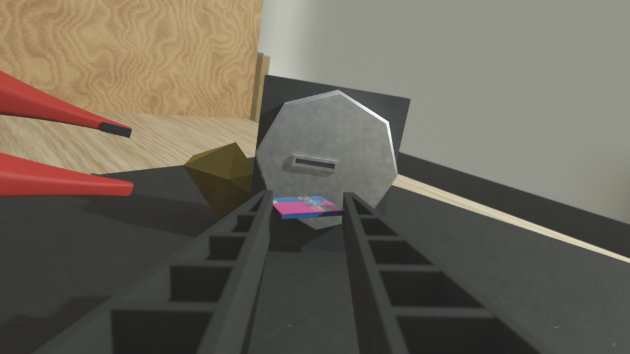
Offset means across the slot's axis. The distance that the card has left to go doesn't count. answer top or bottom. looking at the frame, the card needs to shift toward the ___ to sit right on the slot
bottom
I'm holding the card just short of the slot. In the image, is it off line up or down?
up
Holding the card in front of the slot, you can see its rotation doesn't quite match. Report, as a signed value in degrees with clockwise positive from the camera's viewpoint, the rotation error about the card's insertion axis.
-7 degrees
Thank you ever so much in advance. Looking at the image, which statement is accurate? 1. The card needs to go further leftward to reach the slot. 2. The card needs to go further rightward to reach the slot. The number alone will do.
2
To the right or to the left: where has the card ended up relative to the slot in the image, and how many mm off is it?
To the left, 10.7 mm
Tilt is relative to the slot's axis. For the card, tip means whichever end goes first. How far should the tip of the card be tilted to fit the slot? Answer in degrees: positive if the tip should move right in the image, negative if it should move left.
+16°
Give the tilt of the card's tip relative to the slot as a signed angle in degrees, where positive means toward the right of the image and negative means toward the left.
-16°
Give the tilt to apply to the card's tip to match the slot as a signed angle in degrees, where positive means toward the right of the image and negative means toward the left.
+16°
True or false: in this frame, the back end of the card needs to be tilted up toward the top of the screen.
False
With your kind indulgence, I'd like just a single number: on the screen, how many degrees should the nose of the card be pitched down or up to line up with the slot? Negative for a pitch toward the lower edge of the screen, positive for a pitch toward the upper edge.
+8°
